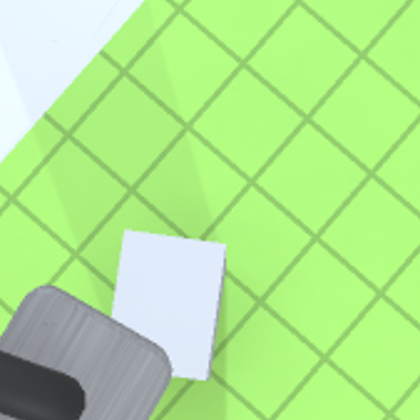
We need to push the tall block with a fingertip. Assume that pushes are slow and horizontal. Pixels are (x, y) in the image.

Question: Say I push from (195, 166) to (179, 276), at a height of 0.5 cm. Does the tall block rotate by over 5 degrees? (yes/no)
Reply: no
